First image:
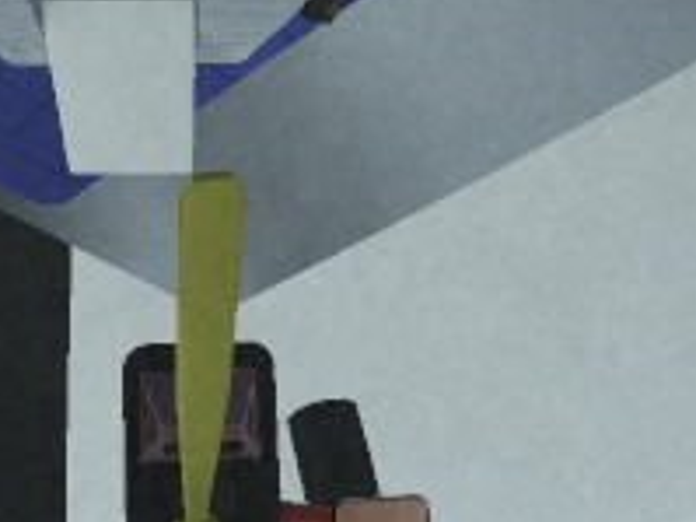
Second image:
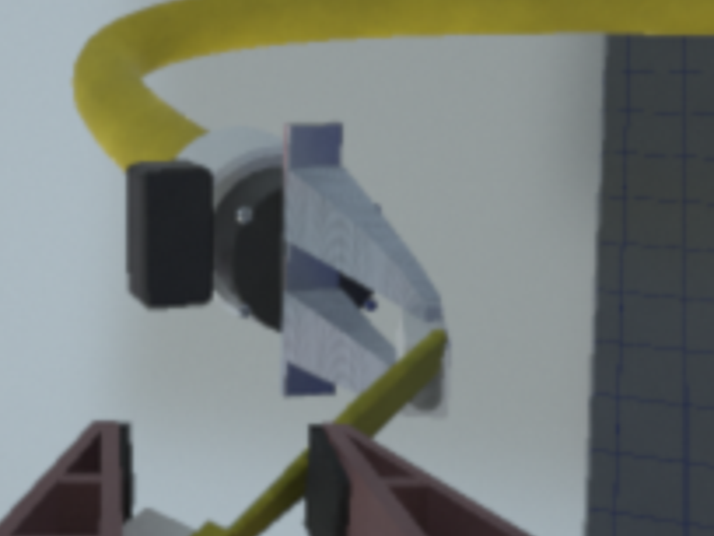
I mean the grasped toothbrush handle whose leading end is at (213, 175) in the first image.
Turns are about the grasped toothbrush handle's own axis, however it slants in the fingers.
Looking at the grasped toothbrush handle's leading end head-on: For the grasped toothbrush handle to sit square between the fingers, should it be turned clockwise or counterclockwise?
clockwise
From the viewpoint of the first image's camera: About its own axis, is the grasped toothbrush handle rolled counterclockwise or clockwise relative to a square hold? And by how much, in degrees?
counterclockwise, 7.7°
